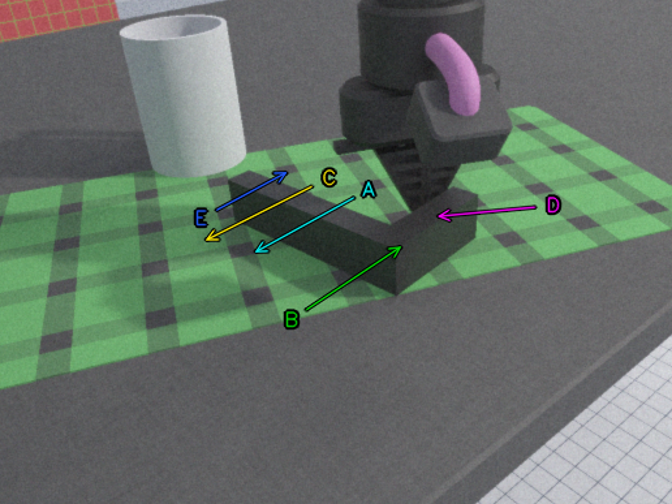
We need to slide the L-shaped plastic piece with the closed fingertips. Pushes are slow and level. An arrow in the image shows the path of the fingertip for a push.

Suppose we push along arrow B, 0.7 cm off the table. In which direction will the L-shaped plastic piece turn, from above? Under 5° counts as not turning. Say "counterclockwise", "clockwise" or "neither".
counterclockwise
